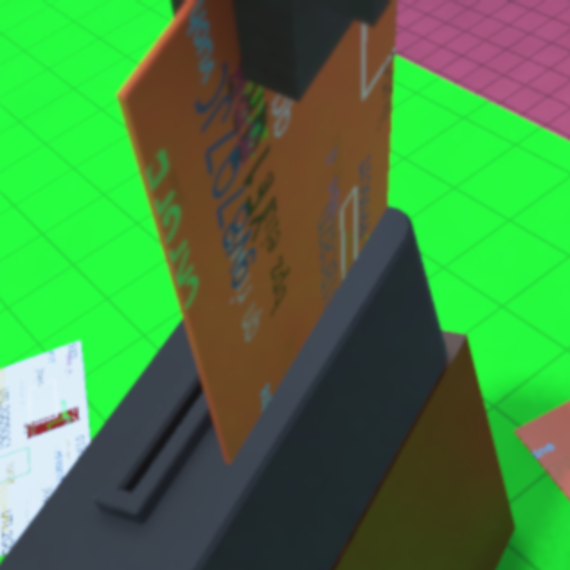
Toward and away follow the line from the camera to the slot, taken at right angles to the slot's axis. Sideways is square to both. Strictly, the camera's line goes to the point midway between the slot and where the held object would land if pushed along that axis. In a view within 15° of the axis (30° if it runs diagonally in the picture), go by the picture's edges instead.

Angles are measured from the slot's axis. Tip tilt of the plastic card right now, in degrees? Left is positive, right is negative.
+7°

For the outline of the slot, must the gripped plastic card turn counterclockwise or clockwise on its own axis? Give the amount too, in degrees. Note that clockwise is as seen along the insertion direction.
Counterclockwise, 3 deg

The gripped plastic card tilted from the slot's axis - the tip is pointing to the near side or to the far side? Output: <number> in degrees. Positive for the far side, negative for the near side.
22

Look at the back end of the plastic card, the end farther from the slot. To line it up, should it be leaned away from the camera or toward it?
Away

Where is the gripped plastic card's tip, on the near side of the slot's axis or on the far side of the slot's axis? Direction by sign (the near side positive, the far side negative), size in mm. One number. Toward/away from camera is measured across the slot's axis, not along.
15.0

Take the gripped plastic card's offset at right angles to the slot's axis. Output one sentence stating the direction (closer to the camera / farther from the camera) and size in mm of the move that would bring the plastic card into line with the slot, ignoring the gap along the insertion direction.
Move it 15.0 mm farther from the camera.

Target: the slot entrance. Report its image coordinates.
[209, 370]

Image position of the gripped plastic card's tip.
[311, 327]

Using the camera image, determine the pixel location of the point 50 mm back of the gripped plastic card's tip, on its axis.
[295, 134]

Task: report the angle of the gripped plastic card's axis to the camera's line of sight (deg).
28 deg

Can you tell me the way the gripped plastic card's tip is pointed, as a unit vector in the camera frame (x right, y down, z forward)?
[0.00, 0.39, 0.92]

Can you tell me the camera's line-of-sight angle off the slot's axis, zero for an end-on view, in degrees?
49 deg

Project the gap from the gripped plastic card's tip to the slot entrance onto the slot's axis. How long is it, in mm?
12.6 mm

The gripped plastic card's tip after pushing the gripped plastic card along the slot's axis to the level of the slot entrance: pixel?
[331, 379]
